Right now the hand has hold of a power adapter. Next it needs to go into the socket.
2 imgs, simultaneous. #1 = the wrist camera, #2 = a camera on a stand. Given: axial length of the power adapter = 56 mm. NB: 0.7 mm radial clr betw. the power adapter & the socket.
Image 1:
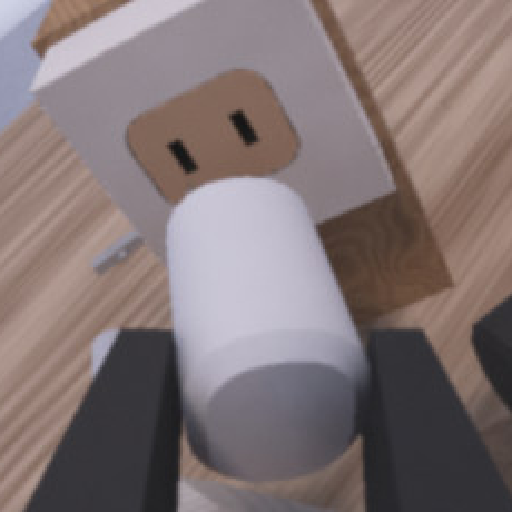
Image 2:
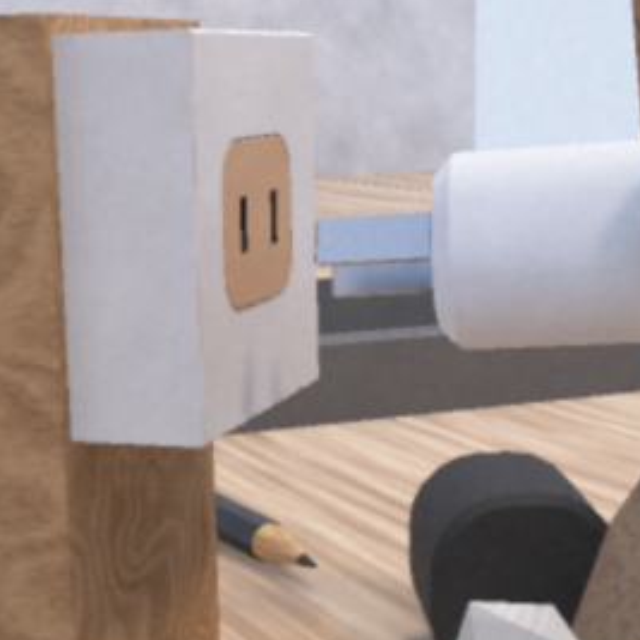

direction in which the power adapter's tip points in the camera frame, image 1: [-0.16, -0.54, 0.82]
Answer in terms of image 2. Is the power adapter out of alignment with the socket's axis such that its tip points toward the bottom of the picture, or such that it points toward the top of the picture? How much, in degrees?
down, 3°
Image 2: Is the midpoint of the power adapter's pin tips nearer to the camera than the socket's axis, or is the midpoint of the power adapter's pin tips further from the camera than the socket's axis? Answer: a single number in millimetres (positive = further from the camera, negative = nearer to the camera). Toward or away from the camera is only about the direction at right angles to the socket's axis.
0.2
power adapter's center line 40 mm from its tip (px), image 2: (625, 242)
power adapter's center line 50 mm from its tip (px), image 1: (273, 394)
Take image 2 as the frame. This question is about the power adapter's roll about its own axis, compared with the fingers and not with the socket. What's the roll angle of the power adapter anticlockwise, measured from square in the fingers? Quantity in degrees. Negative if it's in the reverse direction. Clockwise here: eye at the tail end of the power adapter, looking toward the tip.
1
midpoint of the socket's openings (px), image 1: (213, 142)
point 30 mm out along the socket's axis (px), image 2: (473, 220)
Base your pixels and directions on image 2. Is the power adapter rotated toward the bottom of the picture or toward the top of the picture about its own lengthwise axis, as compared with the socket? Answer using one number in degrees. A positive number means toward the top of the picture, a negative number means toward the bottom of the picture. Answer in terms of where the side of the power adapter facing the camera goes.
26
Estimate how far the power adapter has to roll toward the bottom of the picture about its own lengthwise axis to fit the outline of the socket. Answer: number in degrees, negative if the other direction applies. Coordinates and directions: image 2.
26
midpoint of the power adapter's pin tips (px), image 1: (226, 192)
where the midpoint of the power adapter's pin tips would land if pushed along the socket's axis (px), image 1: (225, 164)
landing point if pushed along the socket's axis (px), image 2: (259, 258)
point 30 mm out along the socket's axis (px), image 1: (216, 246)
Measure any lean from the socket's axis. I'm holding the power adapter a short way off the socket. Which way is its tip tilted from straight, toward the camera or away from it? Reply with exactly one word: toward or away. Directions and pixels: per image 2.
toward
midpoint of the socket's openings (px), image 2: (259, 220)
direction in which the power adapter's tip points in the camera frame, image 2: [-0.97, 0.03, 0.25]
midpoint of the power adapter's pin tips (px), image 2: (324, 258)
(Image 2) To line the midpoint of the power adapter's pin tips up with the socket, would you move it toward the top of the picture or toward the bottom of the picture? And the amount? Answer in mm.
up, 5.2 mm
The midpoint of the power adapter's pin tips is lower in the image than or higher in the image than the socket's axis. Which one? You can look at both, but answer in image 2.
lower
